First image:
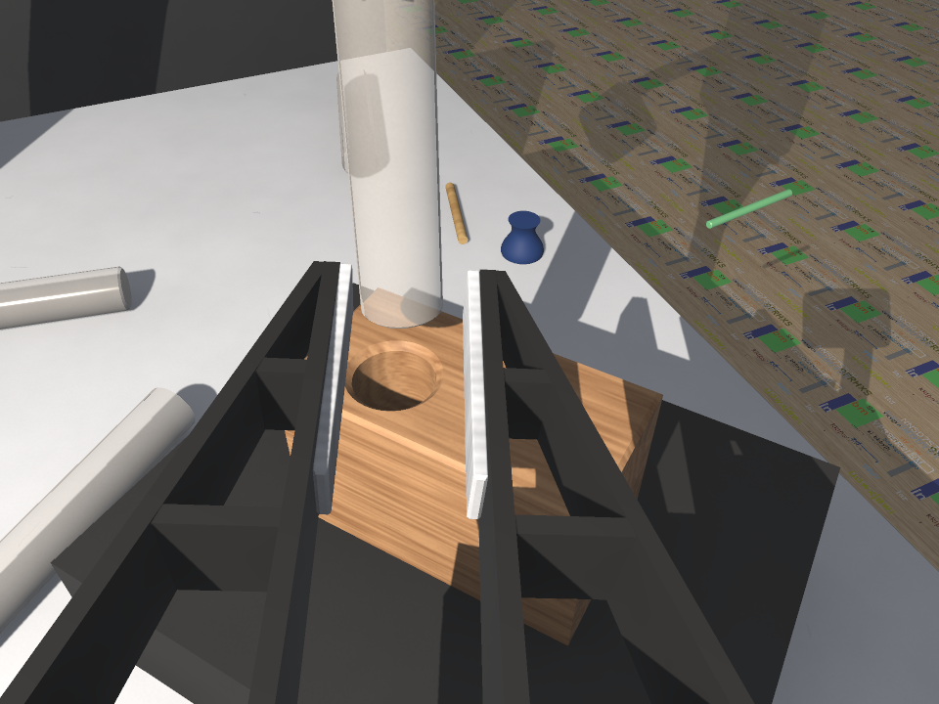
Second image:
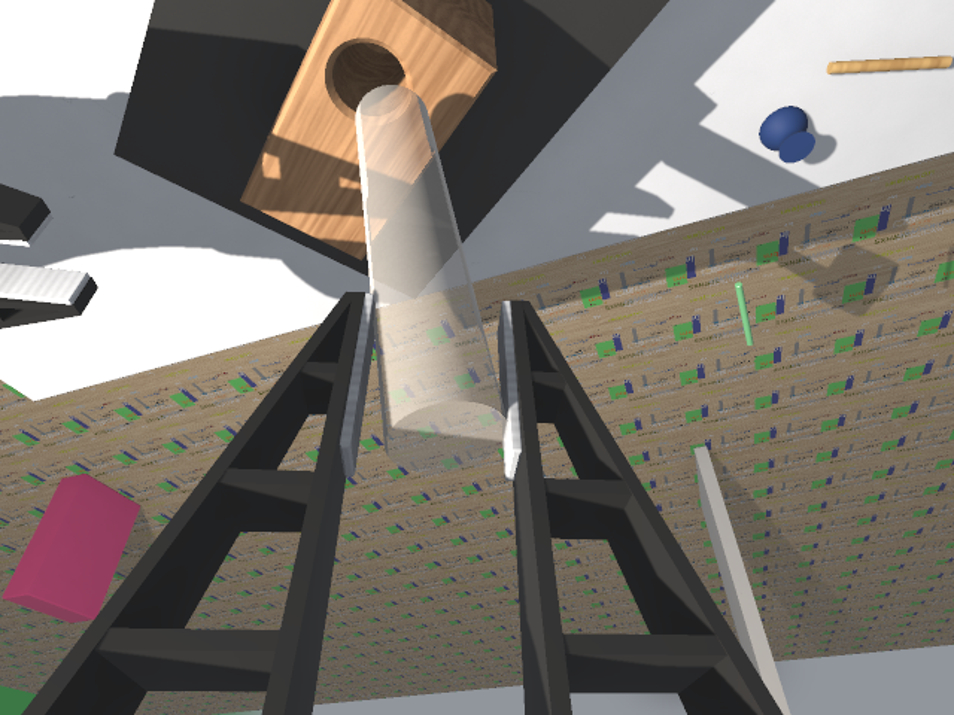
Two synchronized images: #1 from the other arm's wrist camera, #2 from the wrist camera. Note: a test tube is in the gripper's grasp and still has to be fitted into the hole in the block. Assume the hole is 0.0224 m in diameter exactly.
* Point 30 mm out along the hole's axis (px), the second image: (356, 134)
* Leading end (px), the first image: (402, 309)
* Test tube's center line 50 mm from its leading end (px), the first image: (390, 116)
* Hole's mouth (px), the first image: (393, 374)
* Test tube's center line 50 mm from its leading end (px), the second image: (410, 222)
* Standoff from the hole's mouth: 15.5 mm
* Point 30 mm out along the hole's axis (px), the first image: (386, 284)
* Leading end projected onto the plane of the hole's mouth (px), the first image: (405, 352)
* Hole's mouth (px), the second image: (368, 84)
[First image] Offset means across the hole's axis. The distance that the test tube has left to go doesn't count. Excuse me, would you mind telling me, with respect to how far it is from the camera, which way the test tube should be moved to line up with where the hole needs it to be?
Nearer the camera
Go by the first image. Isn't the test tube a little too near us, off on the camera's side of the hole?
No
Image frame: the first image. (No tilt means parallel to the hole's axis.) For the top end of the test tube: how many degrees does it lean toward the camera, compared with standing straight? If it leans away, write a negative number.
-9.4°
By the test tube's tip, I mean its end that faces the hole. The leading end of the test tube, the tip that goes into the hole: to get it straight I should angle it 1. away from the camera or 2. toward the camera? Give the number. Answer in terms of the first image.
1
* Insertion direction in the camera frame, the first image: [0.00, 0.73, 0.68]
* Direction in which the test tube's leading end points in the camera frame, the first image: [0.01, 0.83, 0.55]
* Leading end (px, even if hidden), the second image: (392, 119)
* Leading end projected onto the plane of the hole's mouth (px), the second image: (396, 95)
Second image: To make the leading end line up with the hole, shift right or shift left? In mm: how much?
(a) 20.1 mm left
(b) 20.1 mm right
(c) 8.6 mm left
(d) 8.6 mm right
c
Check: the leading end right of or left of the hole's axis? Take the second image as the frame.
Right
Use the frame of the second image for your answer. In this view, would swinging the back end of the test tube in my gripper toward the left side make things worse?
No
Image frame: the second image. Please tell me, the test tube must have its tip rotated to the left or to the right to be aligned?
To the right.
